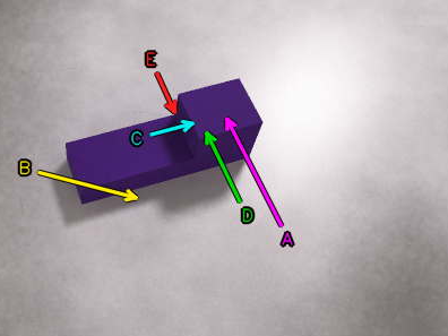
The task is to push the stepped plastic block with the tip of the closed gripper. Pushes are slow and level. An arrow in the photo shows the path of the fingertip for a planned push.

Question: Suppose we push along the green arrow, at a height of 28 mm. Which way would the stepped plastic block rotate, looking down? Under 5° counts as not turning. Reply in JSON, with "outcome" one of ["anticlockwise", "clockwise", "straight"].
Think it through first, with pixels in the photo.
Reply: The push goes from (239, 201) to (207, 133).
In the photo, it goes mostly up.
The center of mass is at (175, 141). Projected to the push's height, it's at (178, 126).
The push's line passes right of the center of mass.
Pushing up, right of the center of mass, turns it counterclockwise.
Answer: {"outcome": "anticlockwise"}
